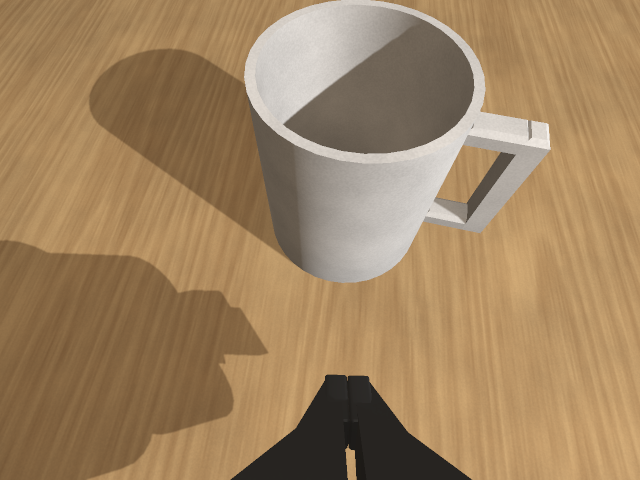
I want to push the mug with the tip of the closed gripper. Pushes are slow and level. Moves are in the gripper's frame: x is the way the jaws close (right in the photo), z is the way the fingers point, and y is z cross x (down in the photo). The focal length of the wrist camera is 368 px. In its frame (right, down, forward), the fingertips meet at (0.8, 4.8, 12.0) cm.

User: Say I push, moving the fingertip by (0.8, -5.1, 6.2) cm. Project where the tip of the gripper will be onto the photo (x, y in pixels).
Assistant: (364, 187)

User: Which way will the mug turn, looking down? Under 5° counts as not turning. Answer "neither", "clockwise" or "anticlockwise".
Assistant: neither

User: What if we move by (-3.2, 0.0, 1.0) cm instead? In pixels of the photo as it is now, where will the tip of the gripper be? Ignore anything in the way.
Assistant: (254, 363)

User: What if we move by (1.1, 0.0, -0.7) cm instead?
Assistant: (384, 406)

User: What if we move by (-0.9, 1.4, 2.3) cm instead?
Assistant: (319, 370)

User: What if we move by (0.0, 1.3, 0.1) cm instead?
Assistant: (343, 414)
